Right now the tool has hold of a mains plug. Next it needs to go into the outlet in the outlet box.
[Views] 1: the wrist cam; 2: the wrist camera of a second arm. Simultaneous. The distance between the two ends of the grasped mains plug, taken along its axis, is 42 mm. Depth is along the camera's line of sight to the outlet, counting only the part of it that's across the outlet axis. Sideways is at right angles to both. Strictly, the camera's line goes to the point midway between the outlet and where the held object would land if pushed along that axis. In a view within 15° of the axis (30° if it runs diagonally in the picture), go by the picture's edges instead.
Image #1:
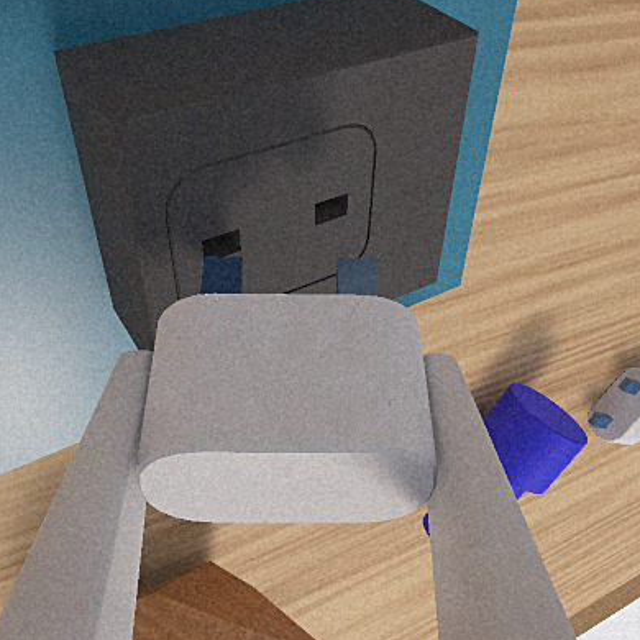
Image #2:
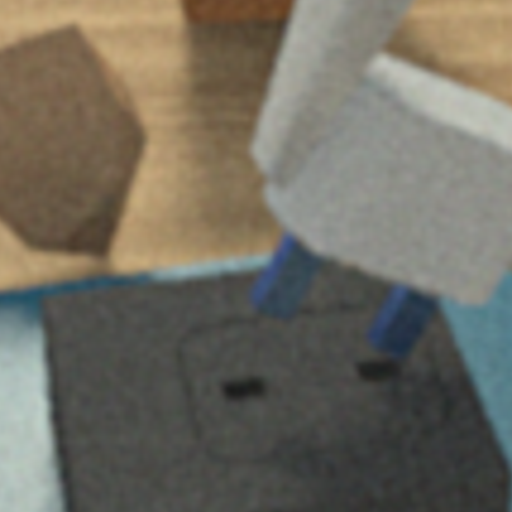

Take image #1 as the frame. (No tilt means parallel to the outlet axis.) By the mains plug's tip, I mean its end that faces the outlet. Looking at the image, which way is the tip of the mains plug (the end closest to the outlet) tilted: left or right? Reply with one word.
right
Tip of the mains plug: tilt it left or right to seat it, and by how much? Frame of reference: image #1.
Left by 29.3°
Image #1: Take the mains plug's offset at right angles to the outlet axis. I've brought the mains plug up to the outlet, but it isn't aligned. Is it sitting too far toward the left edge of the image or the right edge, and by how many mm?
The left edge, 2.9 mm
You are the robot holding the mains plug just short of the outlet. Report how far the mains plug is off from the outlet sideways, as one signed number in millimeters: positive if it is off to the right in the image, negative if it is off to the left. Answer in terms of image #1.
-2.9 mm
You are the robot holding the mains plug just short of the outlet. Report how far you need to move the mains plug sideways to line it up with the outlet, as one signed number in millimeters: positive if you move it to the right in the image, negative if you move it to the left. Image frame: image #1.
+2.9 mm
